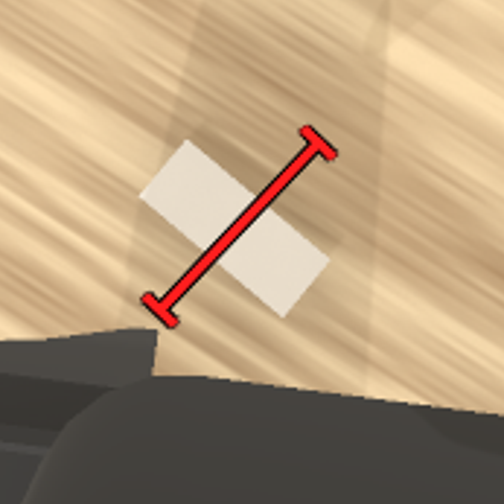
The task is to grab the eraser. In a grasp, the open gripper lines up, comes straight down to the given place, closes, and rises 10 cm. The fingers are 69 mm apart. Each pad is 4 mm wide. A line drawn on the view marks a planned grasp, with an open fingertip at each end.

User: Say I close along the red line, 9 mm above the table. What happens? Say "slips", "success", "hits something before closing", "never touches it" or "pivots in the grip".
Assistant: success
